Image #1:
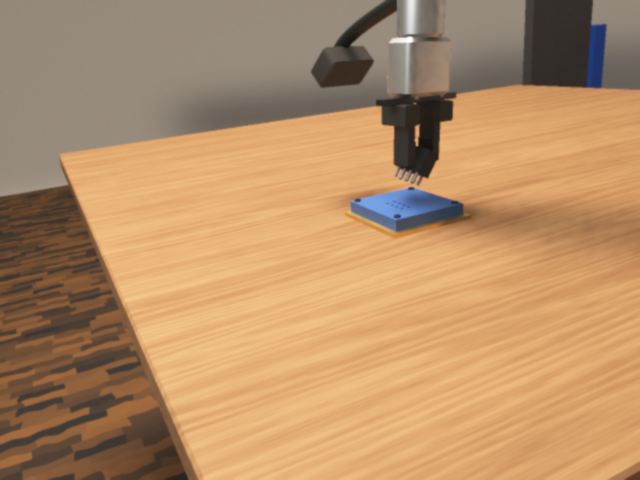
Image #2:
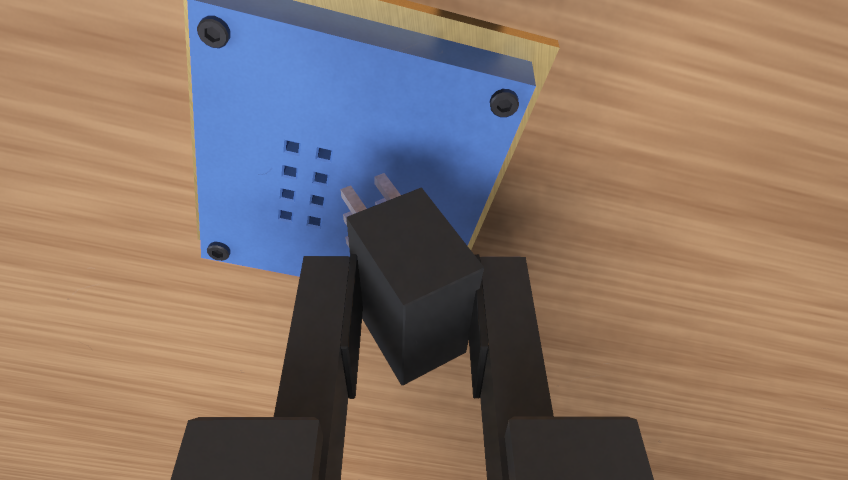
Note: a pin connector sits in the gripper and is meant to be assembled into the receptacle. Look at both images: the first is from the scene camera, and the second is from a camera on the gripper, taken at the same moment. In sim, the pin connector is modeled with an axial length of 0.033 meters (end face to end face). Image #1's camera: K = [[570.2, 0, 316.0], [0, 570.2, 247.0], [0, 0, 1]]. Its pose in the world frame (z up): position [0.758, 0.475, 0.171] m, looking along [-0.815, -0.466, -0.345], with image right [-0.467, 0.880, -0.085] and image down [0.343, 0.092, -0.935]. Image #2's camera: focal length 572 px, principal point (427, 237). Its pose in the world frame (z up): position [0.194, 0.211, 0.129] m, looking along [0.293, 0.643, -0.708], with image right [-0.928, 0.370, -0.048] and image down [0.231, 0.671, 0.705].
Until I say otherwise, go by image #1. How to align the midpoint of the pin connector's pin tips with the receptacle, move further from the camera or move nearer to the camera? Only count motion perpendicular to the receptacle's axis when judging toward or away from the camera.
Nearer
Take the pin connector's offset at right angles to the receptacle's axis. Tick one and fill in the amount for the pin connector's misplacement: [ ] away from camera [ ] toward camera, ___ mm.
Away from camera, 18.2 mm
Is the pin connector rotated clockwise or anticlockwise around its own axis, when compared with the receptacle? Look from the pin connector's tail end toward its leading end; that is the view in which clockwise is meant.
Anticlockwise
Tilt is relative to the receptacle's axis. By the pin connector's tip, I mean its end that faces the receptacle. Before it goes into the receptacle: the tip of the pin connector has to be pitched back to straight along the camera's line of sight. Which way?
Away from the lens
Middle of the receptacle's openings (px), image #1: (398, 205)
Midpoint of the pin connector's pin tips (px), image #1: (406, 180)
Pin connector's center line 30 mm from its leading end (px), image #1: (419, 152)
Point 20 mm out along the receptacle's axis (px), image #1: (397, 184)
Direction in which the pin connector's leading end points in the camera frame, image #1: [-0.42, 0.91, 0.05]
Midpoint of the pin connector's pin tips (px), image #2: (365, 220)
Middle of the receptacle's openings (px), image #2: (303, 187)
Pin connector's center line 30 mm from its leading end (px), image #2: (431, 319)
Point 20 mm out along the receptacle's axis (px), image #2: (287, 241)
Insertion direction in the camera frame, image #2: [0.05, -0.70, 0.71]
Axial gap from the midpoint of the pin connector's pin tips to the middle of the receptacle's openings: 18.6 mm
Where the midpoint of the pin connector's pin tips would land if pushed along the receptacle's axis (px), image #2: (374, 171)
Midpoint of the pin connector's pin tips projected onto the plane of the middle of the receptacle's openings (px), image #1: (406, 199)
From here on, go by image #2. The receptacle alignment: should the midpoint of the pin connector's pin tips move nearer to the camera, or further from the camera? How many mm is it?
Further, 11.4 mm
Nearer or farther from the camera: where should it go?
farther
